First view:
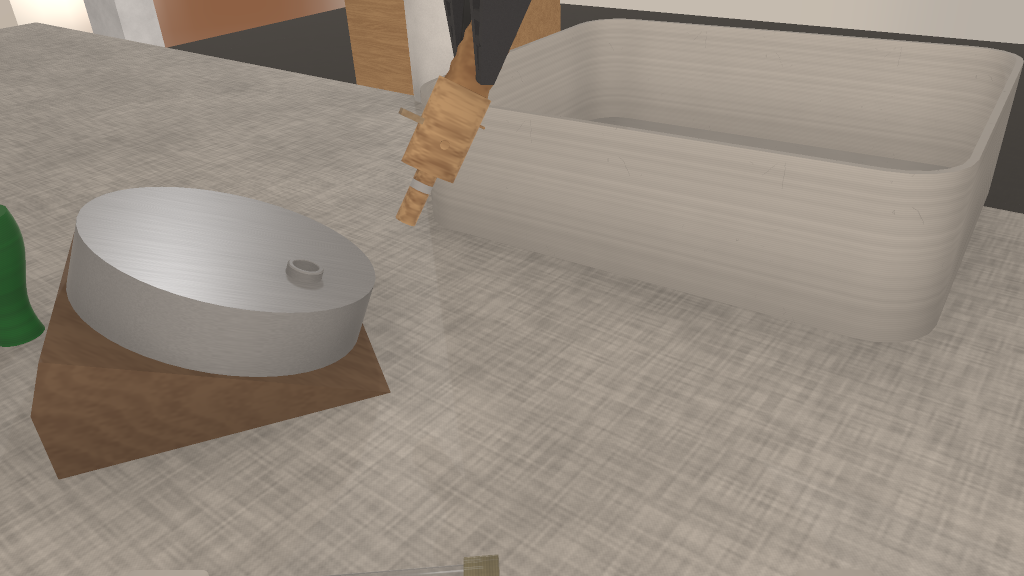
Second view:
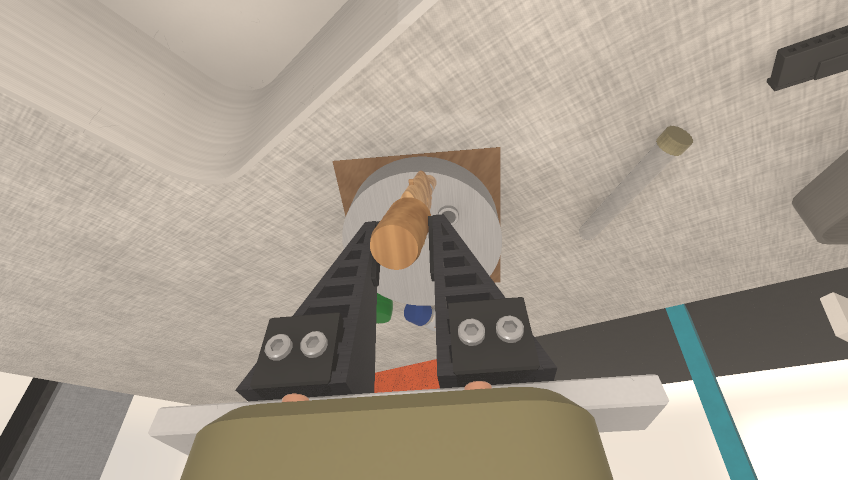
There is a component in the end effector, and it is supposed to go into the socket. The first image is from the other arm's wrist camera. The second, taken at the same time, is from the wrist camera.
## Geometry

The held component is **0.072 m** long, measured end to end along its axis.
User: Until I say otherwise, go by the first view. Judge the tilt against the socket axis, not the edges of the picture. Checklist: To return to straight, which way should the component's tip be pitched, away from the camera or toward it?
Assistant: The tip should be pitched 7.8° away from the camera.
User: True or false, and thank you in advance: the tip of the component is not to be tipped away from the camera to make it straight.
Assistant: False
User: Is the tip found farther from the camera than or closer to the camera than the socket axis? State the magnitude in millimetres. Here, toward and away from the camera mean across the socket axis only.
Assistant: 15.1 mm farther
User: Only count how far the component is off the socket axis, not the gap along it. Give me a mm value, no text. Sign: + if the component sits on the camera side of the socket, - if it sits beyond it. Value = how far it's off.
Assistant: -15.1
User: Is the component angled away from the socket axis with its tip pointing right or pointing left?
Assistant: Left
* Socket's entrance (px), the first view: (306, 265)
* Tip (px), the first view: (405, 221)
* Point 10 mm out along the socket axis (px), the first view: (313, 236)
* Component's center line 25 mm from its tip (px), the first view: (436, 152)
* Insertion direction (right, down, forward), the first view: [-0.33, 0.89, 0.33]
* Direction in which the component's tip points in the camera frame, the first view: [-0.43, 0.88, 0.17]
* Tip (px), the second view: (429, 182)
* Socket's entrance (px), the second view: (448, 217)
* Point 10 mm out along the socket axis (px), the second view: (448, 227)
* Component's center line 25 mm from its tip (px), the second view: (420, 198)
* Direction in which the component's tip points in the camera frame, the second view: [0.16, -0.38, 0.91]
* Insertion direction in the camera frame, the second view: [0.05, -0.53, 0.85]
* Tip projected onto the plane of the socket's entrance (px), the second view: (430, 167)
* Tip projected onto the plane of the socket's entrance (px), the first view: (390, 270)
